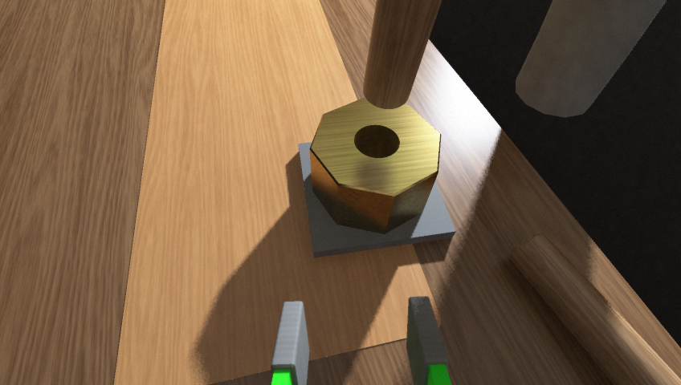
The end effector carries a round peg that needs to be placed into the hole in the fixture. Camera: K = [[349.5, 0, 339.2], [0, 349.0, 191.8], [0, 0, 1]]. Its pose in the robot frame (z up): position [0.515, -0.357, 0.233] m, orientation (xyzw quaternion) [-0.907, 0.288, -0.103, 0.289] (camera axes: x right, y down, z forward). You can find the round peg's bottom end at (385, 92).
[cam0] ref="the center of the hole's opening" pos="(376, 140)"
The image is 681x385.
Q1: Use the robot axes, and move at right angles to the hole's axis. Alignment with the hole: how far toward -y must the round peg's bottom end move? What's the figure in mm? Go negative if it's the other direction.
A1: 4
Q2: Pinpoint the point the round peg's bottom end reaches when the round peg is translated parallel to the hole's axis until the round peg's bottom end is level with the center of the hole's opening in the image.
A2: (379, 134)
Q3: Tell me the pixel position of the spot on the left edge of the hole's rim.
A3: (354, 137)
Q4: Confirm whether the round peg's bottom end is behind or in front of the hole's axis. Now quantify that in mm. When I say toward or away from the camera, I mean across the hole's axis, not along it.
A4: 6 mm behind
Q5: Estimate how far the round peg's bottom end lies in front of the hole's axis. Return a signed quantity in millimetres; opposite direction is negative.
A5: -6
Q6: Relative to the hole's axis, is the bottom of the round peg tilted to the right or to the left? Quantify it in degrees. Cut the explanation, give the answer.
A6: 3 deg left
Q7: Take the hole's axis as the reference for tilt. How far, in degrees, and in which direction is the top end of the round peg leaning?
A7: 3° to the right
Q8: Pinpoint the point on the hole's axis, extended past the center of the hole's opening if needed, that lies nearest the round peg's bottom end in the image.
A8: (383, 98)
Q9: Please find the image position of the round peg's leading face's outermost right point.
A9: (405, 95)
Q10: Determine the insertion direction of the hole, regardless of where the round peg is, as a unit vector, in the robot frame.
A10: [0.00, 0.00, -1.00]
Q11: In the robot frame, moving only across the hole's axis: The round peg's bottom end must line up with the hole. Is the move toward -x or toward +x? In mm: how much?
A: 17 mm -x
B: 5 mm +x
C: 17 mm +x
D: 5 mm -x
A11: D
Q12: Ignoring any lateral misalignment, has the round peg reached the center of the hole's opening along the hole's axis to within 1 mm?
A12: no
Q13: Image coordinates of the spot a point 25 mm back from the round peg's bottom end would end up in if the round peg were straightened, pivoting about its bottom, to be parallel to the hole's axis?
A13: (391, 56)
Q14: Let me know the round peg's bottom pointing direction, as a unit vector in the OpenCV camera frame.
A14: [-0.05, 0.43, 0.90]
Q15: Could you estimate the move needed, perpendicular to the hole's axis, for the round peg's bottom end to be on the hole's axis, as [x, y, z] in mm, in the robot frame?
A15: [-5.1, -3.8, 0.0]
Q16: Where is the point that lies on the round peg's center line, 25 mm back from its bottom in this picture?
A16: (393, 61)
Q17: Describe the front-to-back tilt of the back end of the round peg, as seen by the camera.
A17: Leaning toward the camera
